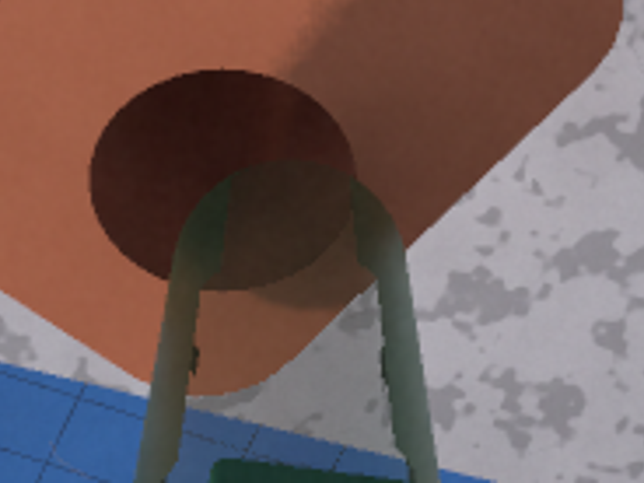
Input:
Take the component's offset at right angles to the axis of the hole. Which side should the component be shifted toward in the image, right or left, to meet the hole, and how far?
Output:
Left, 6.6 mm
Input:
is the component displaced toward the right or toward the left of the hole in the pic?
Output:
toward the right
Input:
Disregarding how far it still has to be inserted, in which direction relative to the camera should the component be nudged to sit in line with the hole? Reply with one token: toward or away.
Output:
toward
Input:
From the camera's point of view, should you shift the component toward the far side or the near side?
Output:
The near side
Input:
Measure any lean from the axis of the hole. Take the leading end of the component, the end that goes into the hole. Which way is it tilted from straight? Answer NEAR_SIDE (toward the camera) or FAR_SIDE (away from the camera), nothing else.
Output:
FAR_SIDE
